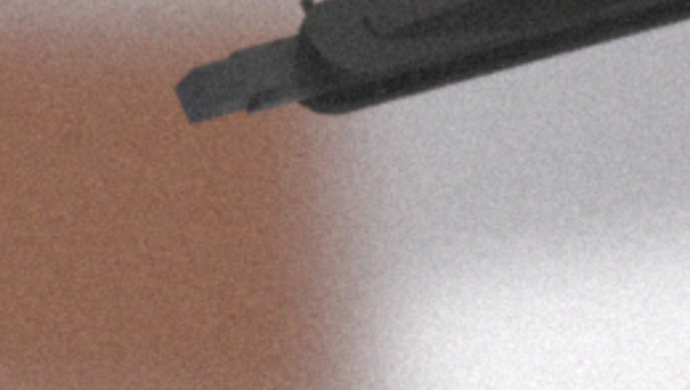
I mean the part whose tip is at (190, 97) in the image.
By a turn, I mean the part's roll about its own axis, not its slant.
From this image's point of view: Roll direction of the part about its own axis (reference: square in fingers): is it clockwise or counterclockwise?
clockwise

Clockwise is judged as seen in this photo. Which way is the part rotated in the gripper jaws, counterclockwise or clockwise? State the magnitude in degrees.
clockwise, 12.4°

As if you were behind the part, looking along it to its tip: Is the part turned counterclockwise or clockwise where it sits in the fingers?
counterclockwise
